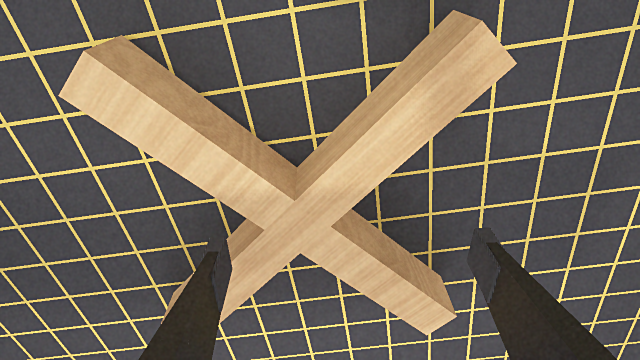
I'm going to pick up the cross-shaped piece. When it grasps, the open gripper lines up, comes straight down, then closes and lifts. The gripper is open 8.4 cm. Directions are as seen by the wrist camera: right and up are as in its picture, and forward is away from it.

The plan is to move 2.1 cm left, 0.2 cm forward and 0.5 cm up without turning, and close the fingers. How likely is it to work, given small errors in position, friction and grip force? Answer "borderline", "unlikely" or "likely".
borderline
